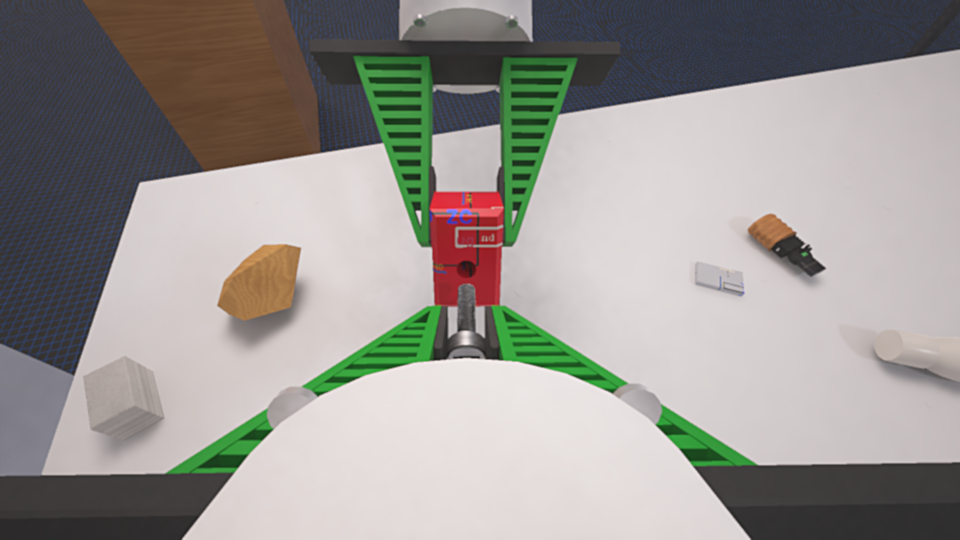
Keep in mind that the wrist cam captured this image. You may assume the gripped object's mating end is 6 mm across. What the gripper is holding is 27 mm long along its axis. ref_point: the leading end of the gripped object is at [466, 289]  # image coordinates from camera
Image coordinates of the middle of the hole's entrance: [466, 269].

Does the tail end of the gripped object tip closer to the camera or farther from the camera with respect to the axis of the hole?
farther
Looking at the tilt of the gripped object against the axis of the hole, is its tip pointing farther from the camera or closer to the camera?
closer
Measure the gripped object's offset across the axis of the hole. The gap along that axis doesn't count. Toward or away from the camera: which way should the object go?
Toward the camera
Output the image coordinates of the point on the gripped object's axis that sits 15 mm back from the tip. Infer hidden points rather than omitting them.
[466, 324]
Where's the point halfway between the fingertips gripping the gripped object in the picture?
[466, 326]
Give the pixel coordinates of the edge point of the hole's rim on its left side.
[456, 269]
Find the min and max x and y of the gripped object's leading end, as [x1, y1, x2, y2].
[458, 283, 474, 295]
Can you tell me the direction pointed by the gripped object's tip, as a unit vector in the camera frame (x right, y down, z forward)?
[-0.02, -0.69, 0.72]
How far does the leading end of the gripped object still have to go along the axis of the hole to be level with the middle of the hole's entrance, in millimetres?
12.8 mm
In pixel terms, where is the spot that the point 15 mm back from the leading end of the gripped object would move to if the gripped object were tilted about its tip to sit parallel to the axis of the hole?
[466, 312]
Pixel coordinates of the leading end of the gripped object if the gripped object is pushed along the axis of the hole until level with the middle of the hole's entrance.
[466, 272]
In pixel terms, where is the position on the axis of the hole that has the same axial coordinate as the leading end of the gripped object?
[466, 285]
